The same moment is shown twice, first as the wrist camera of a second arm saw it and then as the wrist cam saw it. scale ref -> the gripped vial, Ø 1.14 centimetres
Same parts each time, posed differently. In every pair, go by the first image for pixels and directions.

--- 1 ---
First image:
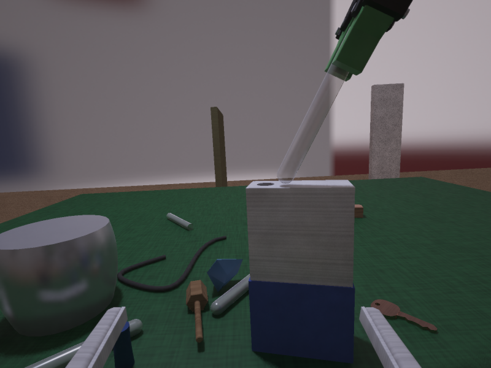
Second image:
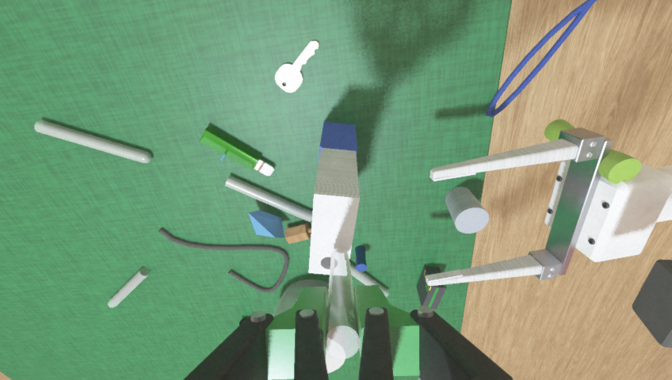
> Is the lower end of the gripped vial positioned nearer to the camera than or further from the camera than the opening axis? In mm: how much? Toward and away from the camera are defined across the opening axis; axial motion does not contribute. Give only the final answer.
7.3 mm nearer
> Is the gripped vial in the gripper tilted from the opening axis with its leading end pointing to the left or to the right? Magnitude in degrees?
28° left
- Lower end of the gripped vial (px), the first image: (281, 182)

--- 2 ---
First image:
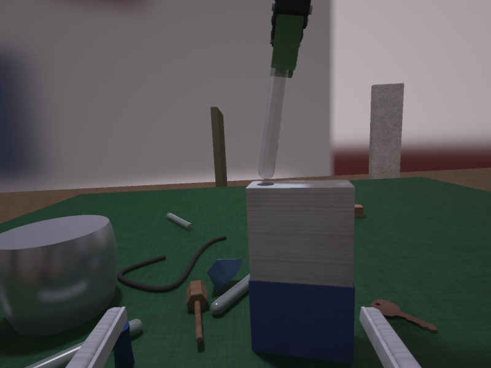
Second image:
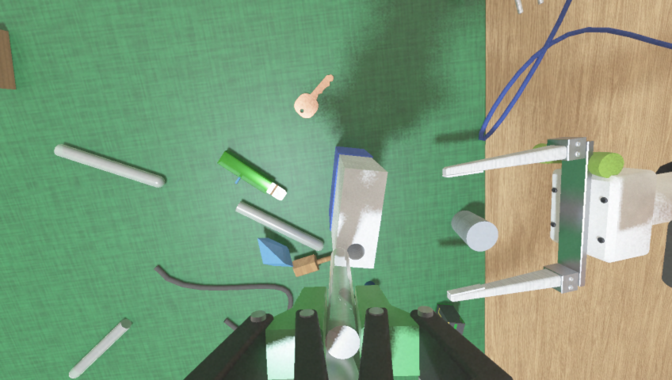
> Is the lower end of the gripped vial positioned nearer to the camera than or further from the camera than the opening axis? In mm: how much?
10.7 mm further
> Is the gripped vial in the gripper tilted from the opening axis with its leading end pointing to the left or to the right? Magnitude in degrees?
10° left
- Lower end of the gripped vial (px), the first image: (265, 179)

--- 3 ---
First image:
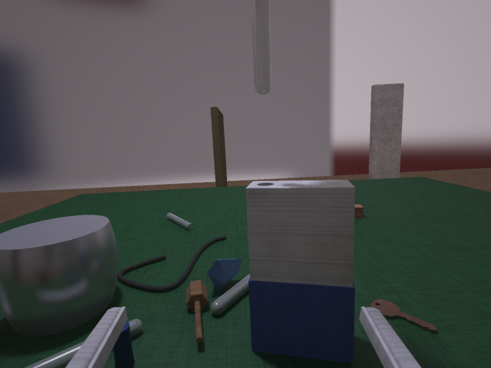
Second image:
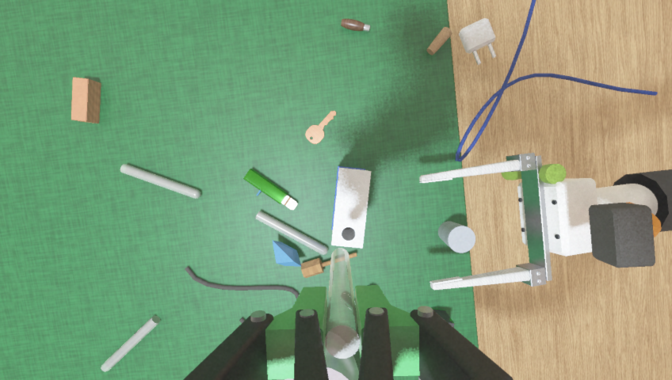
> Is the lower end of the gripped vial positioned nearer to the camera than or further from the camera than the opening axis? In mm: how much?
7.8 mm further
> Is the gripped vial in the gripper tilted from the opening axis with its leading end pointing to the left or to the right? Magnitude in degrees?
0°
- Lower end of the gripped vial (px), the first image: (263, 94)

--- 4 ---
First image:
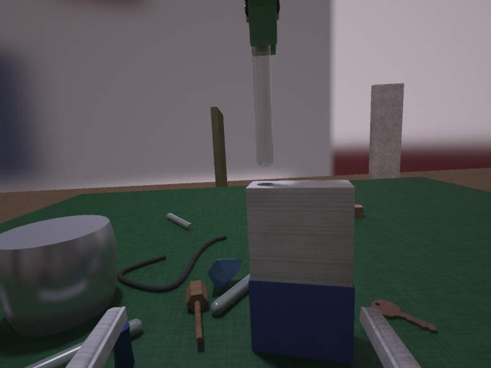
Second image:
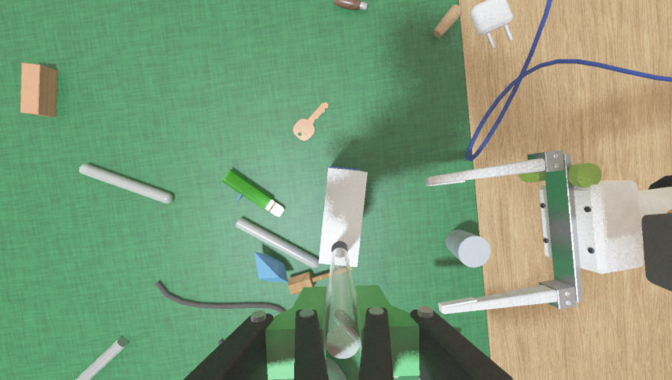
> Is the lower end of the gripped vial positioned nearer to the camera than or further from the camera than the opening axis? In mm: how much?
0.0 mm
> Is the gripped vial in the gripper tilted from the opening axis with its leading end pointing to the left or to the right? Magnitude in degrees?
0°
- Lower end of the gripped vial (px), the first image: (265, 166)

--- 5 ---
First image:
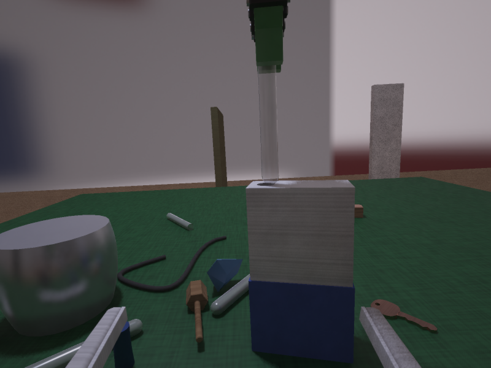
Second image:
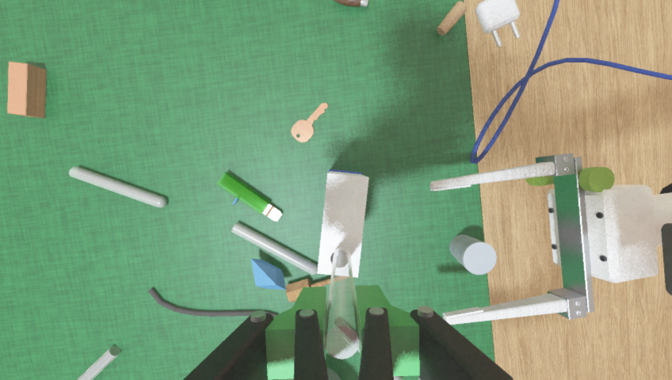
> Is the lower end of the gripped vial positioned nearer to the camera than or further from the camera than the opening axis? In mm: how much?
1.8 mm nearer
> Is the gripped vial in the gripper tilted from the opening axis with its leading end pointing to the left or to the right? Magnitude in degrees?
0°
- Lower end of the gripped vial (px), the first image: (270, 184)

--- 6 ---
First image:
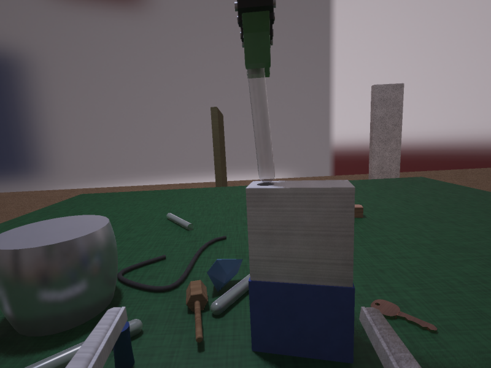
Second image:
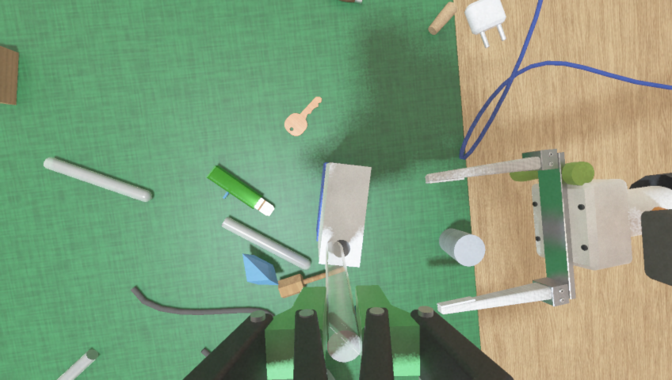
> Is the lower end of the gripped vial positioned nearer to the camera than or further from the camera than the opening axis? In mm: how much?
5.0 mm further
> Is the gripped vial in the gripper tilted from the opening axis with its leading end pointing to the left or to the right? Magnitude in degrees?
4° right
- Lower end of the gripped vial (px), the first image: (267, 182)
